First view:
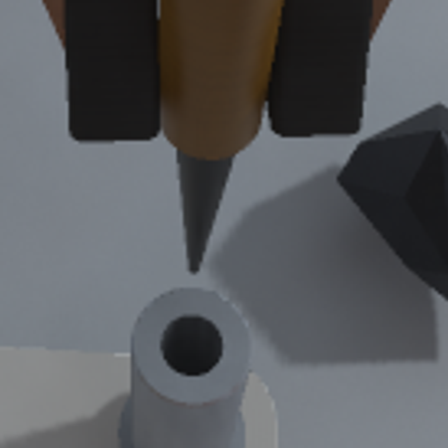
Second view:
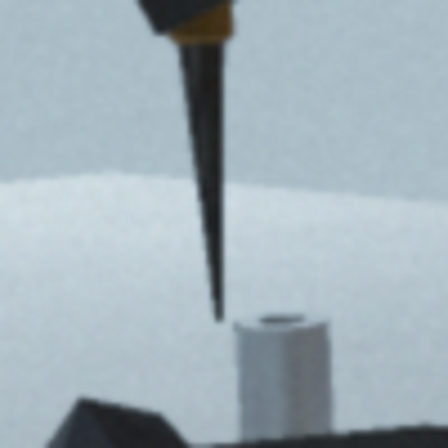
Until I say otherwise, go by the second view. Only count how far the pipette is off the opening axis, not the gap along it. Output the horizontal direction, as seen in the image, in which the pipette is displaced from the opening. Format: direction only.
left
